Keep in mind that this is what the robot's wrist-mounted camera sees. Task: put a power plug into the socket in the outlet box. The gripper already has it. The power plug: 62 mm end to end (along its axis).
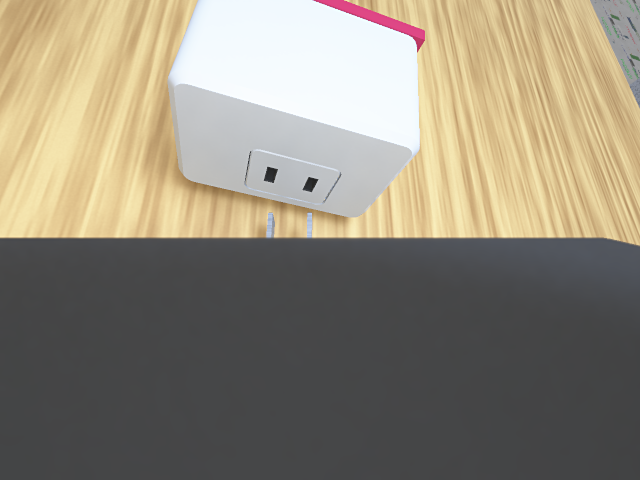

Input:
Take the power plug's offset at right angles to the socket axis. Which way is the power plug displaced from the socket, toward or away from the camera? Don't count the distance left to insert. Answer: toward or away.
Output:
away

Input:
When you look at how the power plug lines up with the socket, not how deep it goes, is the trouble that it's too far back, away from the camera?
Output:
Yes

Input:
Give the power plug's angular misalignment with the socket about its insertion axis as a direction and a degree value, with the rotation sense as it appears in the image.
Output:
anticlockwise 17 deg

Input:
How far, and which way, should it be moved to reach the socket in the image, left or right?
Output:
1.8 mm left

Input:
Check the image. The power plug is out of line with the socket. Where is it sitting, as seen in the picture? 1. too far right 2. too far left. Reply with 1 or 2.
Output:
1

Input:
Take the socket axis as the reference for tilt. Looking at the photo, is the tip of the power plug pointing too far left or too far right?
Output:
It's pointing too far left.

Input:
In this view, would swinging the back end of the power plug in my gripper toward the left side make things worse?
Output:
No

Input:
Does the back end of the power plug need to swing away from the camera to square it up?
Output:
Yes

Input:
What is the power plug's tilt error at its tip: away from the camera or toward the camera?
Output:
The tip is off by 4° away from the camera.
